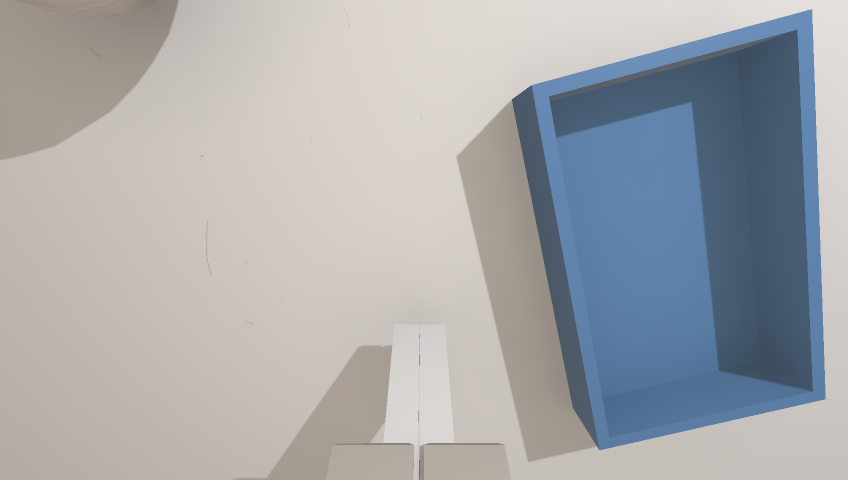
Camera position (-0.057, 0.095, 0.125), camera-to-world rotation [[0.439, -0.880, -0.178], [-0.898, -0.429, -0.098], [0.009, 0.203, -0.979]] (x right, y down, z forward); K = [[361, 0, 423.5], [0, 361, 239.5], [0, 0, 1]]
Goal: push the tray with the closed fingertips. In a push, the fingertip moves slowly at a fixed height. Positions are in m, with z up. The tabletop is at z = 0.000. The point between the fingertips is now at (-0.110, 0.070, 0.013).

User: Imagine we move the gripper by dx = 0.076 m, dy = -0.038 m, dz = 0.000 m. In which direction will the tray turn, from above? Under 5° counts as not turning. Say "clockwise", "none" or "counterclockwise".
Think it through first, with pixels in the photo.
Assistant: The push goes from (419, 342) to (637, 189).
In the photo, it goes mostly right.
The center of mass is at (660, 246). Projected to the push's height, it's at (671, 250).
The push's line passes above the center of mass.
Pushing right, above the center of mass, turns it clockwise.
Answer: clockwise

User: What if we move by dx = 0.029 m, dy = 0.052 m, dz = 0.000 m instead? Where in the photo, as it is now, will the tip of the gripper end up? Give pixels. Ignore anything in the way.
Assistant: (309, 196)

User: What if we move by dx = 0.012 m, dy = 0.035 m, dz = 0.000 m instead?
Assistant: (338, 269)

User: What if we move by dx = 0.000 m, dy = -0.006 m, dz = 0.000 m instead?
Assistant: (434, 348)

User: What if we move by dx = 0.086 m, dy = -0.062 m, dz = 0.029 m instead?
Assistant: (817, 201)

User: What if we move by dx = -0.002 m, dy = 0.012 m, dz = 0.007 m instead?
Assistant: (382, 342)

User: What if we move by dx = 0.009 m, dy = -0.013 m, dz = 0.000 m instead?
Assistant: (464, 334)

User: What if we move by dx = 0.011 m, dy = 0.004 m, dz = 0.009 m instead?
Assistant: (422, 321)
